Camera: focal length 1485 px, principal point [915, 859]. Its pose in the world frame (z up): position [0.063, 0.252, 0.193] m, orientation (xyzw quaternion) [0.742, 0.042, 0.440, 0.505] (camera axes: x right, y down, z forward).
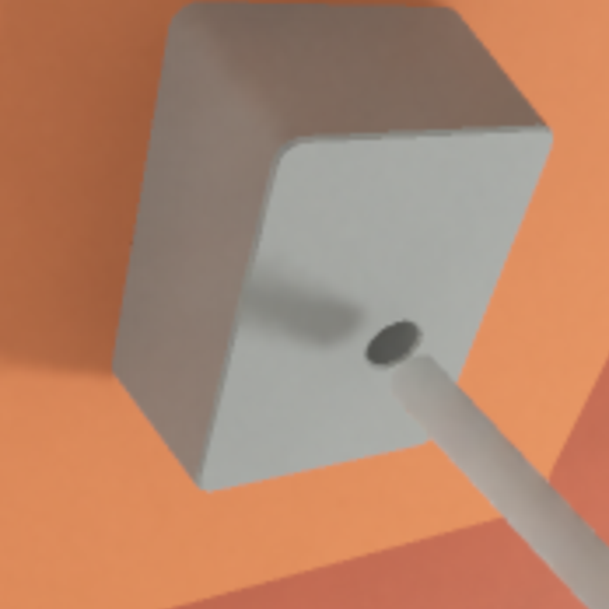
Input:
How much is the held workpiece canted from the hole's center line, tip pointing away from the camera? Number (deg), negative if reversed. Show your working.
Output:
Tip at [412, 377]
30 mm back along its center line: [571, 548]
If it were straight, that would be at [557, 566]
The difference has a component of 4.0 px nearer to the camera
At about 3.41 px/mm, that's 4.0 / 3.41 = 1.2 mm
Its back end leans asin(1.2 / 30) = 2° that way, so its tip points further from the camera
So: +2
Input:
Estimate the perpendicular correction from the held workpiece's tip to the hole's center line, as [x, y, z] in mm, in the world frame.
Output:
[2.5, -2.1, 0.0]
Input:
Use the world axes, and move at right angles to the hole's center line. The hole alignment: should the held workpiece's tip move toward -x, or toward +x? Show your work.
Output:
Move to the right ≈ 0.5 mm, along [0.76, 0.65, 0.00]
Move further from the camera ≈ 3.2 mm, along [0.65, -0.76, 0.00]
x: 0.5 × 0.76 + 3.2 × 0.65 = 2.5 mm
So: +x
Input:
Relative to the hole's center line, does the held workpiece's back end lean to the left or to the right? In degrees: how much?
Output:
5 degrees right
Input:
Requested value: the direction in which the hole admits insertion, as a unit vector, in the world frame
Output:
[0.00, 0.00, -1.00]
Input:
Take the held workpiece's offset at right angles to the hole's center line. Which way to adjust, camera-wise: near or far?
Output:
Far.
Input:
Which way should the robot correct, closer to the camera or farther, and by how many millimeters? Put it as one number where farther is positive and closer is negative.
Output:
+3.2 mm
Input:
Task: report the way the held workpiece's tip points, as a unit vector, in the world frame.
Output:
[-0.04, -0.09, -1.00]
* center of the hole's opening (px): [393, 345]
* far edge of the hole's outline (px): [404, 358]
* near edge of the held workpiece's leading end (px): [402, 363]
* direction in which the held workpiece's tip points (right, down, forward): [-0.68, -0.72, 0.14]
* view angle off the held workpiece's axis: 57 degrees
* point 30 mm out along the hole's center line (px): [534, 529]
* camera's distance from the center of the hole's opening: 20.5 cm
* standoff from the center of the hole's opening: 6.7 mm
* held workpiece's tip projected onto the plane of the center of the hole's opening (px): [380, 335]
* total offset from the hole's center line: 3.3 mm
